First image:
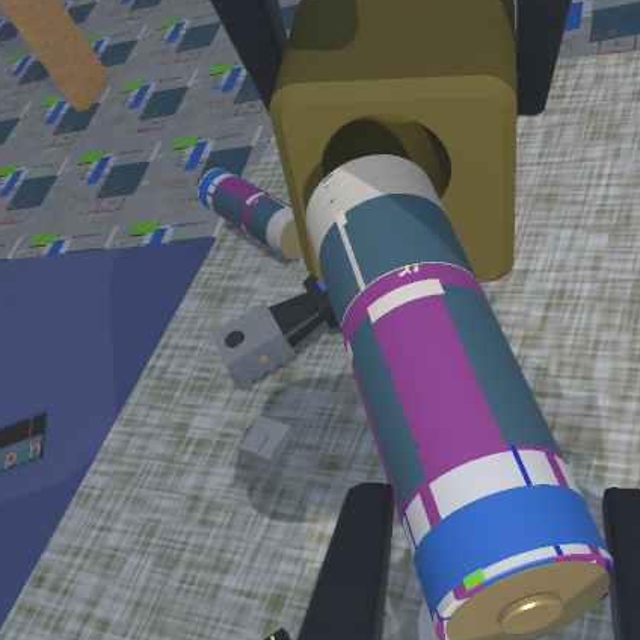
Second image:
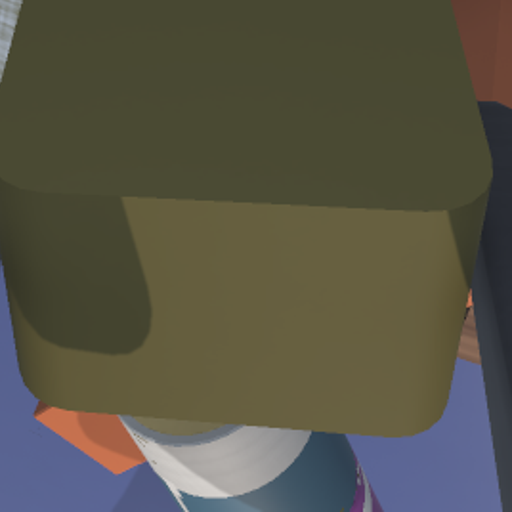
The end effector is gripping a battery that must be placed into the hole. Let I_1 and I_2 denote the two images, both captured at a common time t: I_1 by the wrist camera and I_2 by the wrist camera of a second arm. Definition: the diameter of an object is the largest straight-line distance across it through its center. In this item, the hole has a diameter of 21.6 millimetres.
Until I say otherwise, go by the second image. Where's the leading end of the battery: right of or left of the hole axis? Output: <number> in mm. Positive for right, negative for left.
-1.9
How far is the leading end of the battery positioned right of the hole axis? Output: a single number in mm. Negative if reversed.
-1.9
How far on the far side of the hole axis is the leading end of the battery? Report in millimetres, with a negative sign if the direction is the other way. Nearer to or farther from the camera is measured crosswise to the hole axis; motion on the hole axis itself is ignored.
0.3
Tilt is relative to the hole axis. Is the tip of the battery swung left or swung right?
It's swung left.
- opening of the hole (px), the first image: (386, 169)
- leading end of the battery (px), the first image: (370, 209)
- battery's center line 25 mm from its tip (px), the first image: (413, 319)
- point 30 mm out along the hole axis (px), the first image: (369, 301)
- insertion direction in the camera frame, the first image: [0.09, -0.78, 0.62]
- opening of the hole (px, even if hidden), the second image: (212, 297)
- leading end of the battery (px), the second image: (194, 352)
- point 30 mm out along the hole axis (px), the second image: (212, 463)
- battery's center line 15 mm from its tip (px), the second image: (240, 431)
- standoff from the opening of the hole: 9.5 mm
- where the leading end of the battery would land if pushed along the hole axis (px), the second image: (193, 294)
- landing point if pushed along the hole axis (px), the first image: (375, 171)
